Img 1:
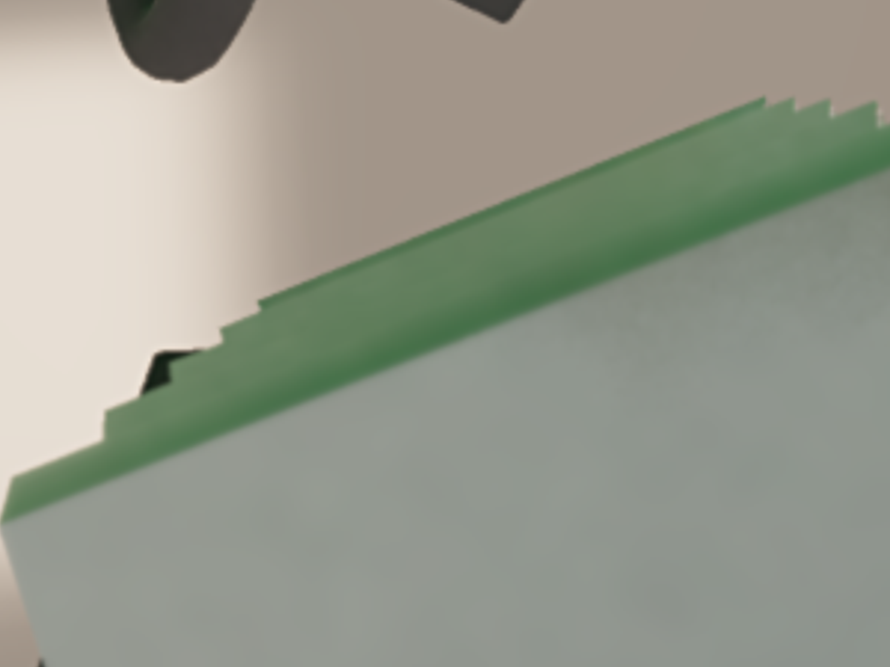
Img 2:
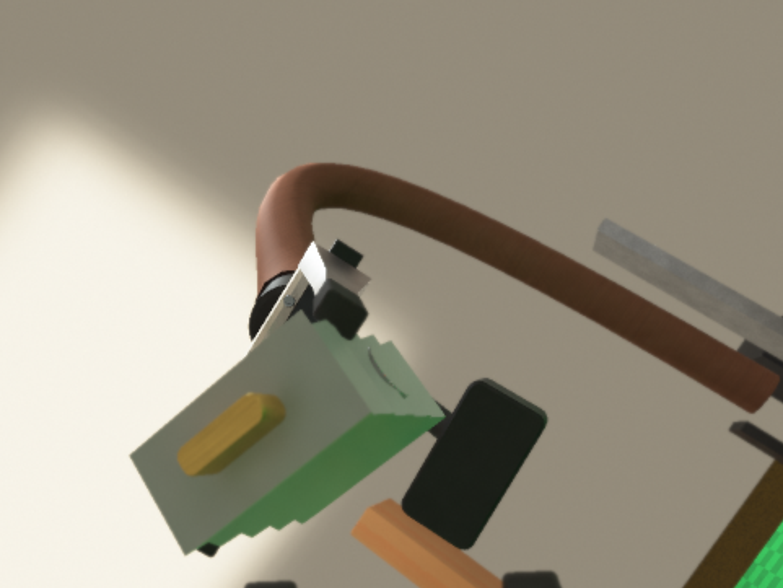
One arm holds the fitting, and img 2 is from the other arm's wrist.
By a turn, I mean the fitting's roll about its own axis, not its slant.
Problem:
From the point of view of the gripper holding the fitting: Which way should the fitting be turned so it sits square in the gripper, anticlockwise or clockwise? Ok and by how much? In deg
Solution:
Clockwise, 19°

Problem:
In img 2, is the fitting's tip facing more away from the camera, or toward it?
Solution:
Toward
